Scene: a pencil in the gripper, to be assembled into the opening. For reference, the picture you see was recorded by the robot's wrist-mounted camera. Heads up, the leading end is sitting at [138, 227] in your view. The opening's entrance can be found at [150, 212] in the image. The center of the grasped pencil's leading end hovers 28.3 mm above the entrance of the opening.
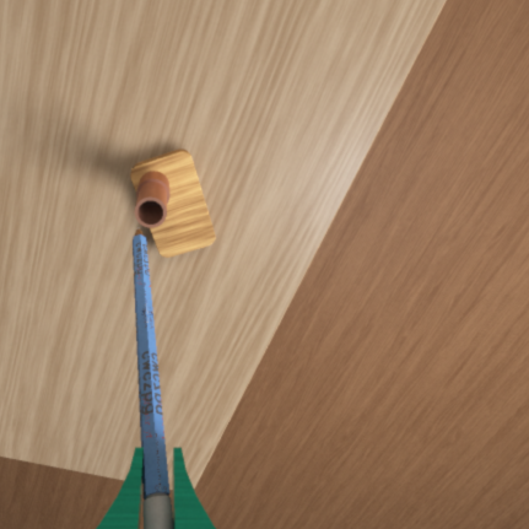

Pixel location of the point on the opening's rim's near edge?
[152, 200]
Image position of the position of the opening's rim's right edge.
[163, 214]
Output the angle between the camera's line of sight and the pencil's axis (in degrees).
35°
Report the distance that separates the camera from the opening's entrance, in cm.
21.6 cm
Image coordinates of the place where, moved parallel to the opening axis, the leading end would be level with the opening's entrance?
[141, 210]
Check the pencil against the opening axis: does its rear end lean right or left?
right
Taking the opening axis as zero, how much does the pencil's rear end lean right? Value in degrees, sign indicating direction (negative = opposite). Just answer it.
8
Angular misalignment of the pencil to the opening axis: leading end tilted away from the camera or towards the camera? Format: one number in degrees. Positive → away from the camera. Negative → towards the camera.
-13
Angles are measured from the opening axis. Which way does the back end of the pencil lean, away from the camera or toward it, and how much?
Away from the camera, 13 degrees.
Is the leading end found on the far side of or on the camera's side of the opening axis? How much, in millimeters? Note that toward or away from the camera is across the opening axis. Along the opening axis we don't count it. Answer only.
camera's side, 1 mm
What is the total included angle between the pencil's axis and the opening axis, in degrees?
16°
